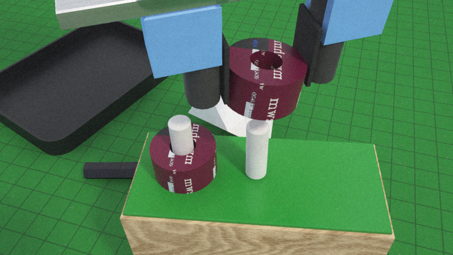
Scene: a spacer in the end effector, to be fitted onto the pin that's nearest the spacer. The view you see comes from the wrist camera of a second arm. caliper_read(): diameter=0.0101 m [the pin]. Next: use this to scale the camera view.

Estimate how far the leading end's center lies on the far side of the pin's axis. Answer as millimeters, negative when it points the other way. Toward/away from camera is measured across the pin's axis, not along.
-0.3

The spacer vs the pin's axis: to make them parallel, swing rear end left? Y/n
Yes

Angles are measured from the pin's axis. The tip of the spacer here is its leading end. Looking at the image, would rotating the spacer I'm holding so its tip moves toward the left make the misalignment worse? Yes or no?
Yes

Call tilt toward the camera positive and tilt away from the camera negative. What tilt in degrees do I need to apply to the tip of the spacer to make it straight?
-2°

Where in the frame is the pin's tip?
(257, 124)

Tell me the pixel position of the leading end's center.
(259, 94)

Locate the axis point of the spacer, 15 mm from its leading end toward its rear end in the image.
(265, 63)

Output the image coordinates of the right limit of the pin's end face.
(266, 124)

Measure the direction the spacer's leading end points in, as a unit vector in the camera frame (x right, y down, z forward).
[-0.09, 0.72, 0.69]

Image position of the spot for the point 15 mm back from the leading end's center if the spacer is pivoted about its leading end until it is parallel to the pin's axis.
(260, 64)

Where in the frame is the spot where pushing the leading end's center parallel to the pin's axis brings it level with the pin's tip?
(258, 125)

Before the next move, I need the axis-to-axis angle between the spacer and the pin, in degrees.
7 degrees
